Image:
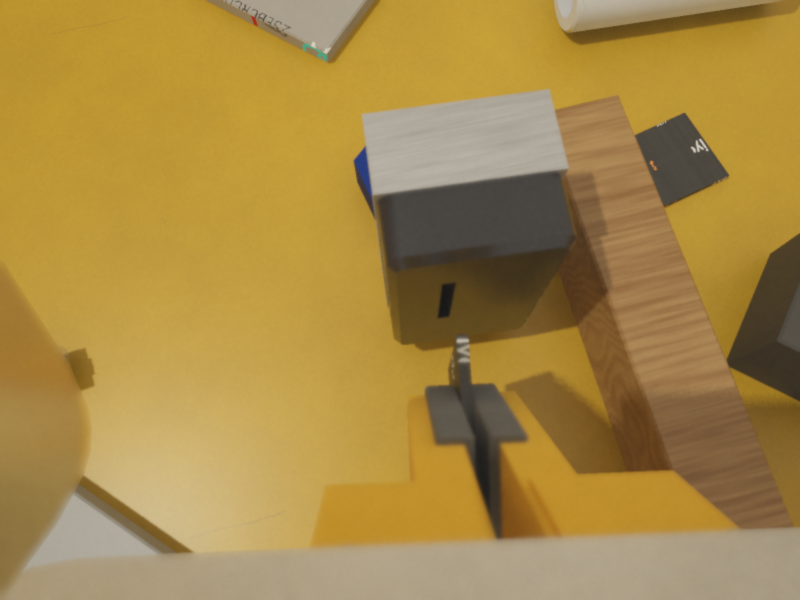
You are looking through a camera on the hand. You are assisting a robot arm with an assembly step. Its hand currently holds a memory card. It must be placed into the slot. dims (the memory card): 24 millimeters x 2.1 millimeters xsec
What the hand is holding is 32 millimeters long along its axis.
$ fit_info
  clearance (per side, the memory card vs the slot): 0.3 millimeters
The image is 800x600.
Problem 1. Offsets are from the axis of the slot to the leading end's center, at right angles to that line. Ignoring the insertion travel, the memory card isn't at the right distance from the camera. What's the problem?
It's too close to the camera.
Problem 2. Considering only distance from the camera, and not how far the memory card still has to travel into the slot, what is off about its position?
It is too close to the camera
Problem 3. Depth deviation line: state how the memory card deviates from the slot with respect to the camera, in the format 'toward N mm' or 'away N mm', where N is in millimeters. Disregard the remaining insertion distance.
toward 5.6 mm
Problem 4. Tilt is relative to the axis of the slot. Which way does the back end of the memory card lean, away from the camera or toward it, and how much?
Toward the camera, 4 degrees.
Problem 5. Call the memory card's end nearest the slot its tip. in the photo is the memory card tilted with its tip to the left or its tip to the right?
right
